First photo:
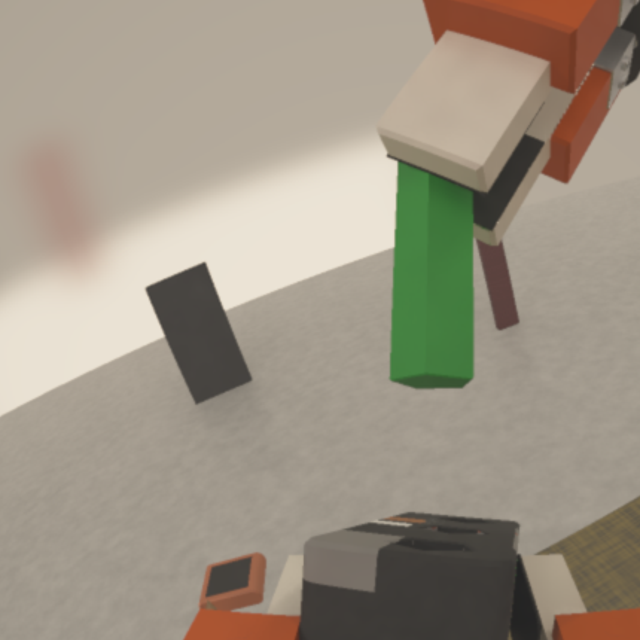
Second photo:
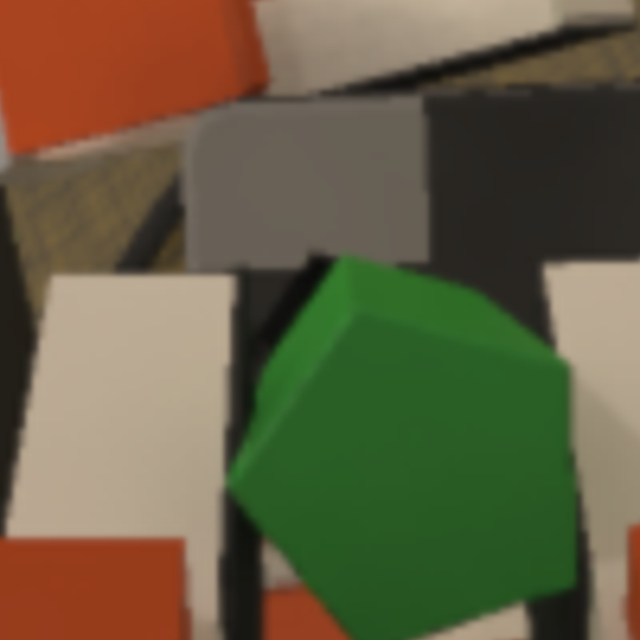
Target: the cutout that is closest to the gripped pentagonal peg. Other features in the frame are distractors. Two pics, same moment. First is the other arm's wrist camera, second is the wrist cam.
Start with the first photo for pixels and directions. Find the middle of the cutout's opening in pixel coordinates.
(432, 544)
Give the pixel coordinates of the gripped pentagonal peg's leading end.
(433, 383)
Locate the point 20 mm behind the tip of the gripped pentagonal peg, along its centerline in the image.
(434, 284)
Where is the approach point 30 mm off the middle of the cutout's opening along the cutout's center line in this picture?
(446, 382)
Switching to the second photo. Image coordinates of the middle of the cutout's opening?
(348, 345)
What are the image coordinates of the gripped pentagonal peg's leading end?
(383, 361)
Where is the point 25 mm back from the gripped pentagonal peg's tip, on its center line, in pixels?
(392, 391)
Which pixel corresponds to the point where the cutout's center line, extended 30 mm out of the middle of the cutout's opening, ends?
(349, 400)
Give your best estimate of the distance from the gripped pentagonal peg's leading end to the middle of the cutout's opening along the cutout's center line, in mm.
30.2
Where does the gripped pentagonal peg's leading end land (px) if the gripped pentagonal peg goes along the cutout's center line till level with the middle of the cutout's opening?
(377, 312)
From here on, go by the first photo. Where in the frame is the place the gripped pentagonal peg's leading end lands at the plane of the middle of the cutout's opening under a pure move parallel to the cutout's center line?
(420, 541)
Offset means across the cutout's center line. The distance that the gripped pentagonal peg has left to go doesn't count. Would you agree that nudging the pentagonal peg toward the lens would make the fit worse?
No
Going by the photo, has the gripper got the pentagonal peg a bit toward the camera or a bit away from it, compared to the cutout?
A bit away from the camera, 2.9 mm.
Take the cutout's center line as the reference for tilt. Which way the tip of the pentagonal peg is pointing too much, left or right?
It points too much to the right.
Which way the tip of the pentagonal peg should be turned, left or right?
It should be turned to the left.
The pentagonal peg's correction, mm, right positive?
2.4 mm
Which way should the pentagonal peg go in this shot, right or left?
It should go right.
